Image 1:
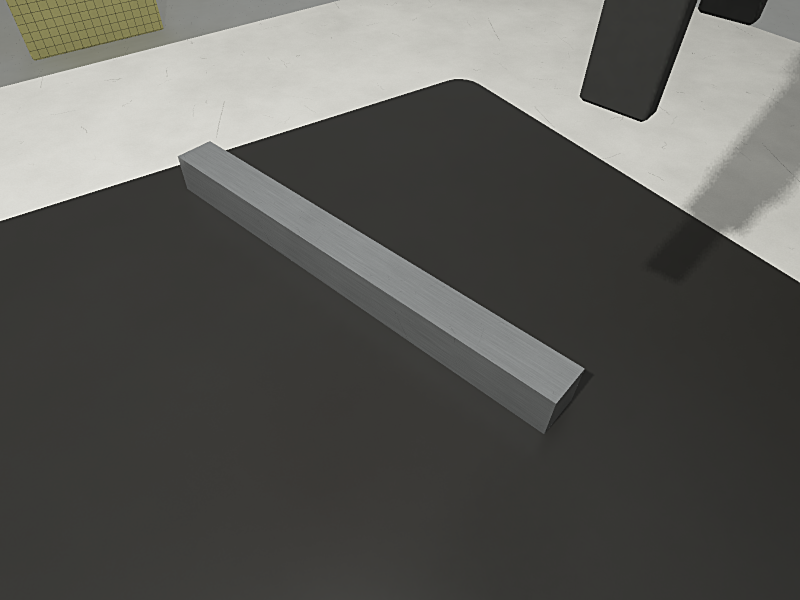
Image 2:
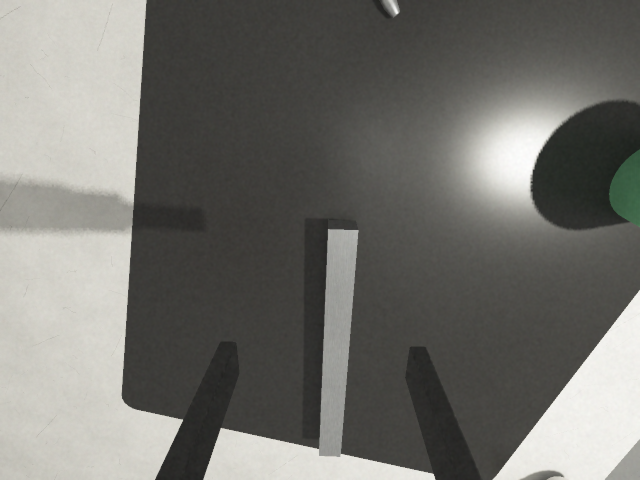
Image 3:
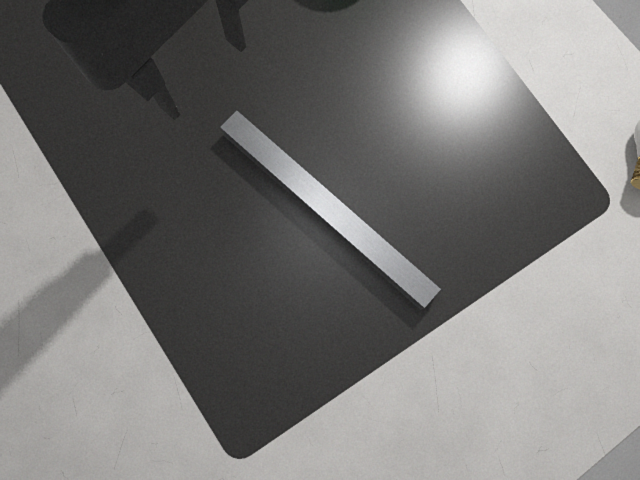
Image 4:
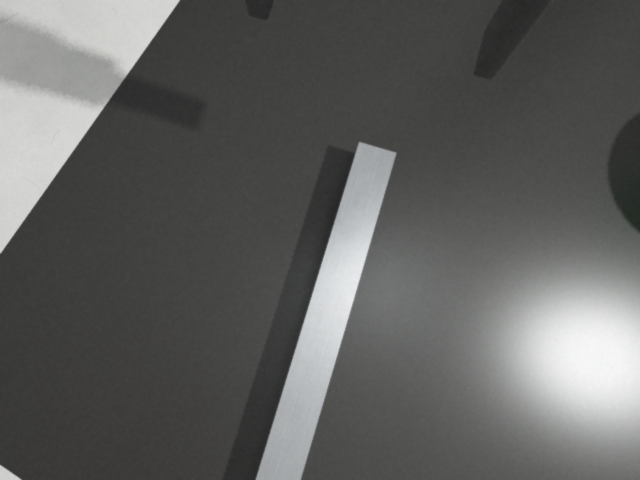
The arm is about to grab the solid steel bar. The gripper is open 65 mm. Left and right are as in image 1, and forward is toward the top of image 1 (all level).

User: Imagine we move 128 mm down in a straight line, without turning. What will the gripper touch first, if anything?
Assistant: Nothing
